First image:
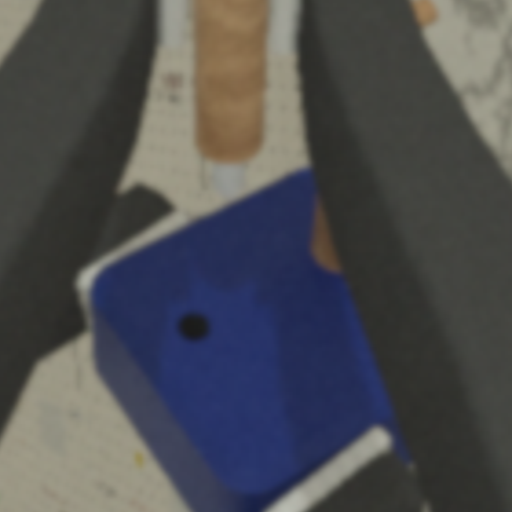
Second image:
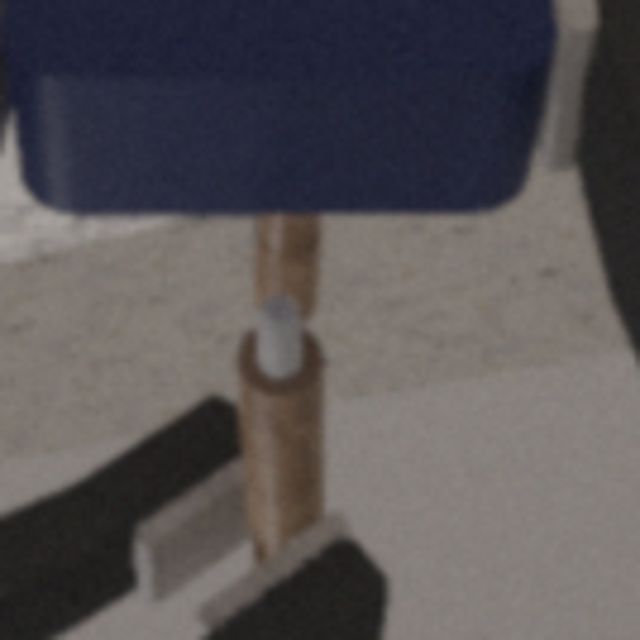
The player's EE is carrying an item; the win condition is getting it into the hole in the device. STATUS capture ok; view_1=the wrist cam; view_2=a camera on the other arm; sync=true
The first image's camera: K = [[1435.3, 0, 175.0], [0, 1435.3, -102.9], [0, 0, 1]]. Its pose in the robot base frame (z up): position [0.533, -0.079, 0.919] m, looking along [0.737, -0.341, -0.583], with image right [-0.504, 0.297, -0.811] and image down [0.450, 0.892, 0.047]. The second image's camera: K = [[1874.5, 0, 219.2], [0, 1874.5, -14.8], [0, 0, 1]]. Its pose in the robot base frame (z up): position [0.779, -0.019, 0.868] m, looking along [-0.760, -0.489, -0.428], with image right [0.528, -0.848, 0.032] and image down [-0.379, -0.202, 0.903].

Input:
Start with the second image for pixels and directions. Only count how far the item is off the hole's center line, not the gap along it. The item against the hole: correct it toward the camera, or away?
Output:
toward the camera
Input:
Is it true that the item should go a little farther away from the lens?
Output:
No
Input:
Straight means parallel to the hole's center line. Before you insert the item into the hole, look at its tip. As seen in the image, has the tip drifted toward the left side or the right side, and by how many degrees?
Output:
The left side, 3 degrees
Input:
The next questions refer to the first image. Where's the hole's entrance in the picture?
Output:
[193, 326]
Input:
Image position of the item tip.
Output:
[228, 190]
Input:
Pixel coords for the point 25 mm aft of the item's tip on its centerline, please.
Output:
[230, 10]
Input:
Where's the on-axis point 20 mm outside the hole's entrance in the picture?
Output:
[198, 214]
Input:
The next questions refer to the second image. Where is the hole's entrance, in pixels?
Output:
[315, 141]
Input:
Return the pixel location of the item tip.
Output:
[277, 307]
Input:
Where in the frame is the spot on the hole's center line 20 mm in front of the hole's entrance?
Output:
[305, 301]
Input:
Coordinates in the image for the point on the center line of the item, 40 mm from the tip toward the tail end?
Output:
[287, 541]
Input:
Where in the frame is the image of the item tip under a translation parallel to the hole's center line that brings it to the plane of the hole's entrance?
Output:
[285, 115]
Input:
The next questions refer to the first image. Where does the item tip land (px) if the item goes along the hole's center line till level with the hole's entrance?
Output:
[220, 330]
